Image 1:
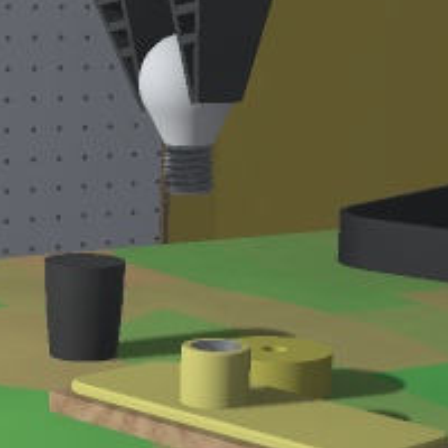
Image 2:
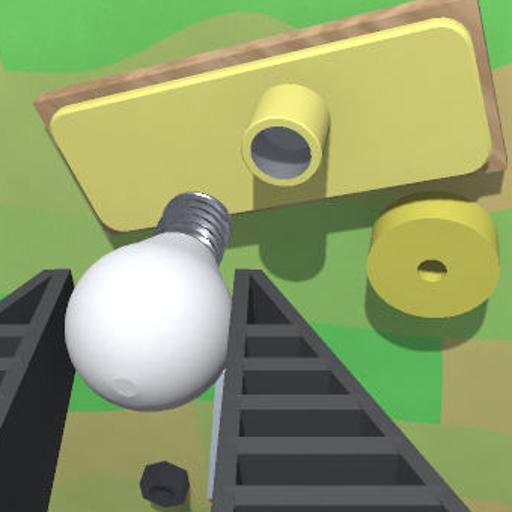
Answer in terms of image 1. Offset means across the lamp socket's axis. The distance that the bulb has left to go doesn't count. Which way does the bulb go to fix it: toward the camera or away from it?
Away from the camera, 11 mm.
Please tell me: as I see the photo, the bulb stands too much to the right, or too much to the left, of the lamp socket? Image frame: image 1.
Too much to the left
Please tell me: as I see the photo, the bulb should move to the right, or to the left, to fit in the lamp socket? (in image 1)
To the right
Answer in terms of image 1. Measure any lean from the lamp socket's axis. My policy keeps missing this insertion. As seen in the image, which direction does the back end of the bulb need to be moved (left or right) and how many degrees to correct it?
Right, 2 degrees
